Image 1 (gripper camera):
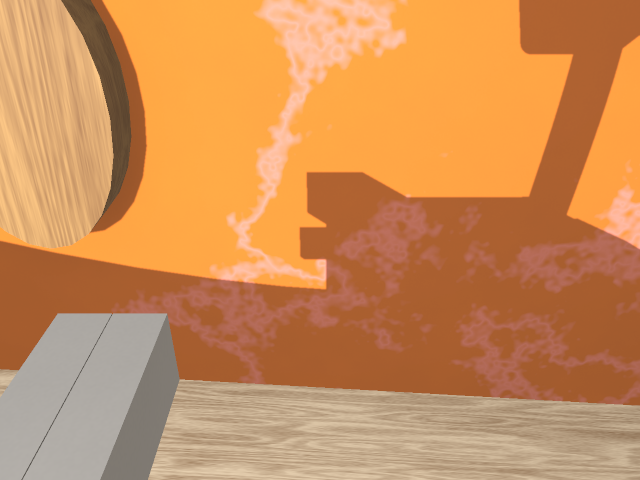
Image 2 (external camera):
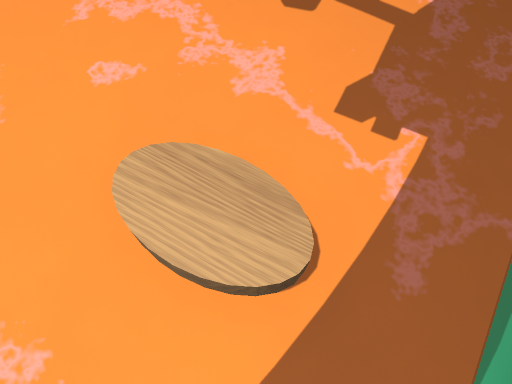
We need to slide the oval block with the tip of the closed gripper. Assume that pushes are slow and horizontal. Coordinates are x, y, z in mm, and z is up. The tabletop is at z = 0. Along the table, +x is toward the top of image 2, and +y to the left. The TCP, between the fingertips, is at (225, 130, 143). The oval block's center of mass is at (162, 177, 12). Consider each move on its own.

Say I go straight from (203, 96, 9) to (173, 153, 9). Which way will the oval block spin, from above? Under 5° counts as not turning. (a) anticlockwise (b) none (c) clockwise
b

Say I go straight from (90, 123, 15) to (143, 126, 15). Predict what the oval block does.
It slides, and turns counterclockwise by about 20° (seen from above).

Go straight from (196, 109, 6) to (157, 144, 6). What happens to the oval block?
It slides, and turns clockwise by about 20° (seen from above).

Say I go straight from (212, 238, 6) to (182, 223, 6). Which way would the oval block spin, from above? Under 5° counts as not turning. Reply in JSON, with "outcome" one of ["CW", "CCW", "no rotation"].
{"outcome": "CCW"}

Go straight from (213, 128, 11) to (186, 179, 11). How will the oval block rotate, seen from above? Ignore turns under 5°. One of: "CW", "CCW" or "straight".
CCW

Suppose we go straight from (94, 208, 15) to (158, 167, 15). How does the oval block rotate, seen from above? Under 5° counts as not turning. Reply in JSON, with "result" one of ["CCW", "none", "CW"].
{"result": "CCW"}

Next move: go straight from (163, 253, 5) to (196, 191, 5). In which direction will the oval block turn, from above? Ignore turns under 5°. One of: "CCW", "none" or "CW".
CW

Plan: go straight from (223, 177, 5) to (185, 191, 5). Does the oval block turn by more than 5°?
Yes.

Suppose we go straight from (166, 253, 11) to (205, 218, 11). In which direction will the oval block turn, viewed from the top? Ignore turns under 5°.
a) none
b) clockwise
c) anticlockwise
b

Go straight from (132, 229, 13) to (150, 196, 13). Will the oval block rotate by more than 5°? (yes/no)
no

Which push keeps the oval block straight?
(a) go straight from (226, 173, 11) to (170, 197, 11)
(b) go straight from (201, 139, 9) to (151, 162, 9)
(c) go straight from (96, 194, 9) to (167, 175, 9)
(c)

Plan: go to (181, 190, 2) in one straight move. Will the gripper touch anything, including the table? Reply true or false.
true
